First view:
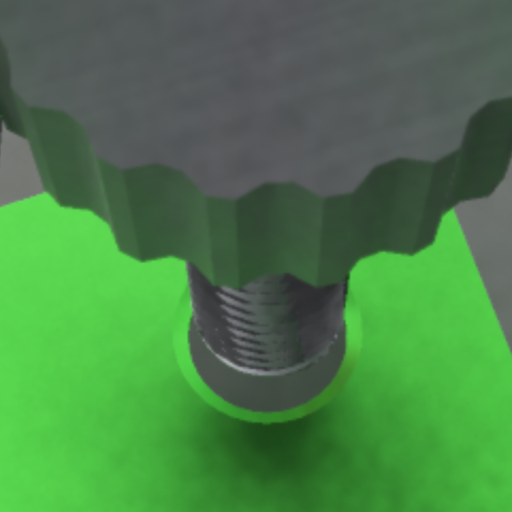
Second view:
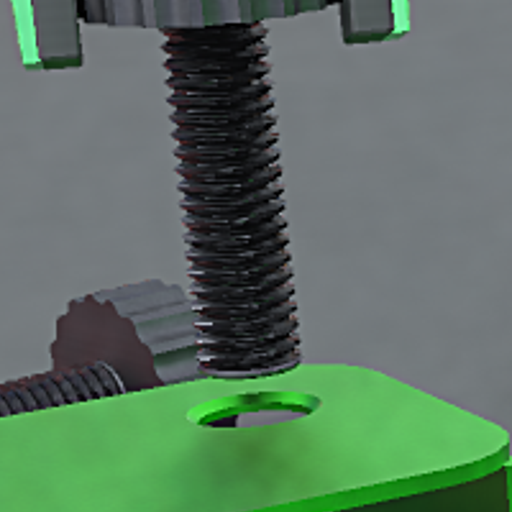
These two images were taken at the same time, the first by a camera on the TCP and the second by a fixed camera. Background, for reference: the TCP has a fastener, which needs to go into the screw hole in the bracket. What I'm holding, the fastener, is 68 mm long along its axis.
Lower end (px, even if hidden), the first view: (268, 306)
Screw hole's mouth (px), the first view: (267, 331)
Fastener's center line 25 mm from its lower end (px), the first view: (269, 203)
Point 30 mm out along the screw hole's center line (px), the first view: (266, 215)
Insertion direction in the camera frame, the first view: [0.00, 0.22, 0.97]
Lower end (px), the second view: (250, 367)
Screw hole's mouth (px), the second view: (254, 409)
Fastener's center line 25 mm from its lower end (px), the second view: (232, 202)
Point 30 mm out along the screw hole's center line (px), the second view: (232, 212)
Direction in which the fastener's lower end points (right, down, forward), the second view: [0.04, 0.95, 0.30]
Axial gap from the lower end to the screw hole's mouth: 6.4 mm
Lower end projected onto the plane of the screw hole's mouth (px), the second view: (255, 408)
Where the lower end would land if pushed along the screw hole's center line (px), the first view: (268, 327)

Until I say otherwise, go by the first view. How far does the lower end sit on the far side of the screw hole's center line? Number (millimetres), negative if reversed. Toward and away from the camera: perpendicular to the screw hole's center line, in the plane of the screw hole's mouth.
0.4

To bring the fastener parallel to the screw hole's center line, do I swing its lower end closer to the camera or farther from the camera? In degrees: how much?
0 degrees

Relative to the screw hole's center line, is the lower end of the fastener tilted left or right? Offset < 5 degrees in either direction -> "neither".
neither
